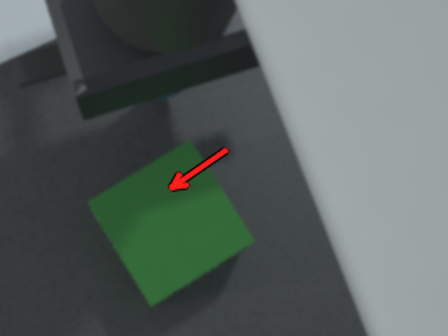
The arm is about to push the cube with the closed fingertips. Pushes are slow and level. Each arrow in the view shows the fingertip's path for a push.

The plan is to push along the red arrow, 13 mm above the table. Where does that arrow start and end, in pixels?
From (225, 150) to (172, 187)

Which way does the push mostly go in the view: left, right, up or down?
left

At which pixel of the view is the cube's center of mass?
(169, 228)

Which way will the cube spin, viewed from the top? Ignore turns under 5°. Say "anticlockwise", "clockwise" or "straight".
anticlockwise
